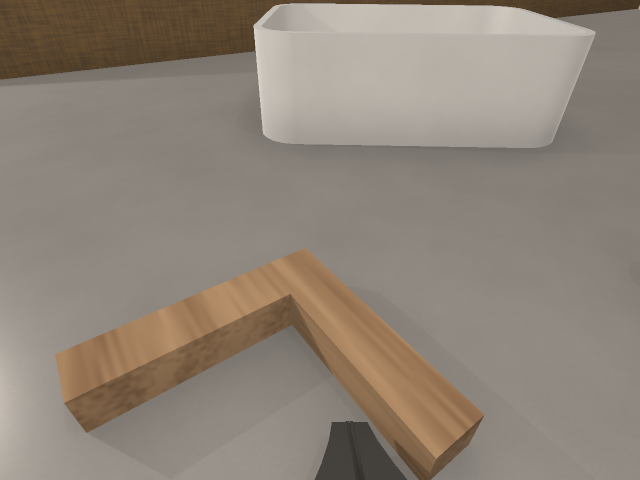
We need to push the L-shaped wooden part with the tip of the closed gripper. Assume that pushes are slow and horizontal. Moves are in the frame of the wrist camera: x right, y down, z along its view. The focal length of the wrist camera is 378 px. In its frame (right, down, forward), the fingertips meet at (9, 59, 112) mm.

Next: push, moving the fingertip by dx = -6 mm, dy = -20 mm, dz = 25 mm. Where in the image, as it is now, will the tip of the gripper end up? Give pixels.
(326, 347)

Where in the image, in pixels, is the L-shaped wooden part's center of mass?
(277, 339)

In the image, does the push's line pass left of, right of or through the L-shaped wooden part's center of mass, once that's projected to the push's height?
Right of it

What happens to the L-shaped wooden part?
It slides, and turns counterclockwise by about 10° (seen from above).
